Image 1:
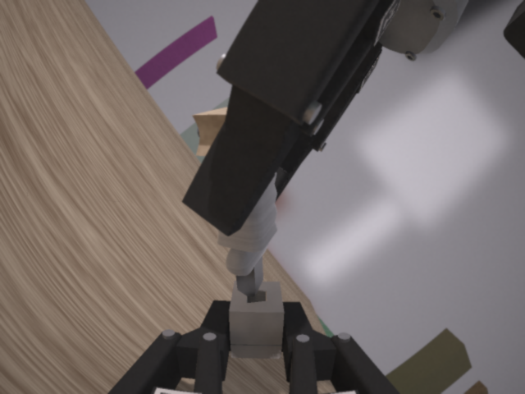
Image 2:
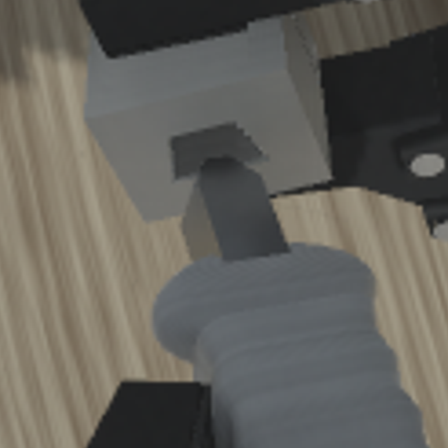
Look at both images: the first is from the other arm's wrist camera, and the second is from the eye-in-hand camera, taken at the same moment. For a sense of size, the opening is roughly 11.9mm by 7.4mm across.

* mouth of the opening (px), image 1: [256, 295]
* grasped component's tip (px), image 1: [252, 293]
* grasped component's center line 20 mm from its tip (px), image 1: [249, 254]
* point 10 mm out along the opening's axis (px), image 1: [257, 274]
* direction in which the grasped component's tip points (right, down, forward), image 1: [0.03, 0.92, 0.40]
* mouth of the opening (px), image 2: [211, 151]
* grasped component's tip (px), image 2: [216, 165]
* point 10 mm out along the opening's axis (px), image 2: [213, 214]
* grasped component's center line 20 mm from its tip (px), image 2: [260, 292]
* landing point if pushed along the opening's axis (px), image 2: [215, 160]
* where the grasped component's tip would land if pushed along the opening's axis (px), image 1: [252, 295]

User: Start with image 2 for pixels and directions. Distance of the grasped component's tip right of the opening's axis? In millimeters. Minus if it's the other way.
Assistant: +0.5

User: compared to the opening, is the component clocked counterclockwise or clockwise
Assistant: clockwise

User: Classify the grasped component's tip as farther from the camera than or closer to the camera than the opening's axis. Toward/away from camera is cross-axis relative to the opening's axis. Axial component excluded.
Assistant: farther

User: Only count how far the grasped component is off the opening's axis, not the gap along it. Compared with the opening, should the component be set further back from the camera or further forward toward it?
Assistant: Further forward

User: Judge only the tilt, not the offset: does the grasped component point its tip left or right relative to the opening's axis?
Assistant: left

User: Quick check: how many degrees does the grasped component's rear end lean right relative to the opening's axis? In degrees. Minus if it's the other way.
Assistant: +13
